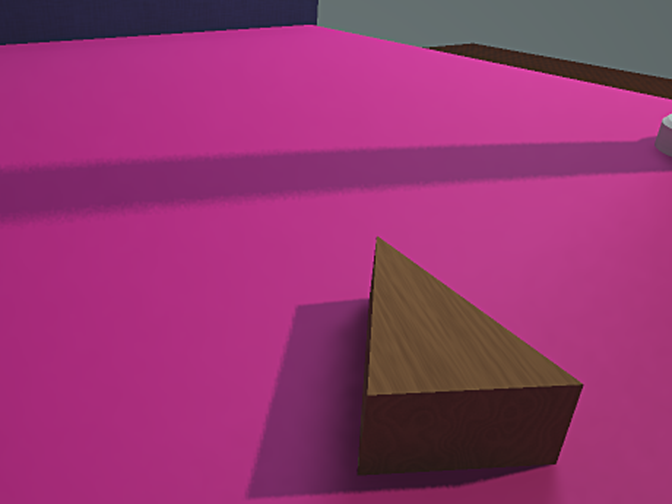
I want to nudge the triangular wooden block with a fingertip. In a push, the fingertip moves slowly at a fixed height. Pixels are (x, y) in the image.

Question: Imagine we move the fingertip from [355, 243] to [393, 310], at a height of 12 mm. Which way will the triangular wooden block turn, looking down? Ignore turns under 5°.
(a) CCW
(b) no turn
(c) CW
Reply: b

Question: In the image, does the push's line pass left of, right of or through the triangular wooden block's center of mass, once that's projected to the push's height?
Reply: Through it

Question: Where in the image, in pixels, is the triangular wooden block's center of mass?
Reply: [426, 361]
